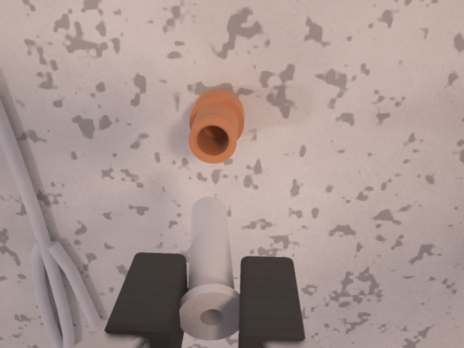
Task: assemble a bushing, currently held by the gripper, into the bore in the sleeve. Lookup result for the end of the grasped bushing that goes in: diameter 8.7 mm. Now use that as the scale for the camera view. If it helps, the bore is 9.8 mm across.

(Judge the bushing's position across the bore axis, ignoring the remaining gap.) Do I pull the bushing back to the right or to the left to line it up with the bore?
left

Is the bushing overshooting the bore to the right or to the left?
right

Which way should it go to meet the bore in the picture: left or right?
Left

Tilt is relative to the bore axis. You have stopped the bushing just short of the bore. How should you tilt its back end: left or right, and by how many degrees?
Left, 6°

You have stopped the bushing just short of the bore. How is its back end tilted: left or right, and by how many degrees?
Right, 6°

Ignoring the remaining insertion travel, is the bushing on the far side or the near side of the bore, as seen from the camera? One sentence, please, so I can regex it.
It is on the far side.

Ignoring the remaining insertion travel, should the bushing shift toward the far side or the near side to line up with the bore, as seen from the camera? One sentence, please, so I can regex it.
It should shift toward the near side.
